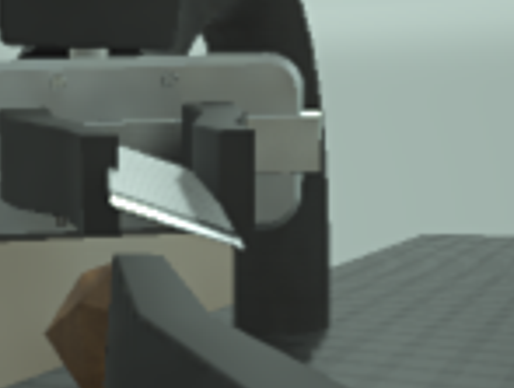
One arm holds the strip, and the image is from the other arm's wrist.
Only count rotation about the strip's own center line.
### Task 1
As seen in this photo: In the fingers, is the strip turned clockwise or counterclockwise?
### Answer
clockwise
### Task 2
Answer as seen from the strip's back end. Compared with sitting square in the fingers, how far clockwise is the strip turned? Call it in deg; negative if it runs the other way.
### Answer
-20
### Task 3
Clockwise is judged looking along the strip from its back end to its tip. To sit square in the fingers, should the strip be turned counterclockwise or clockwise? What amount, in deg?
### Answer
20° clockwise
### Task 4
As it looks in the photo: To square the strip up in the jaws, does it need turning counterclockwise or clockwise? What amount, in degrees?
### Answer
20° counterclockwise
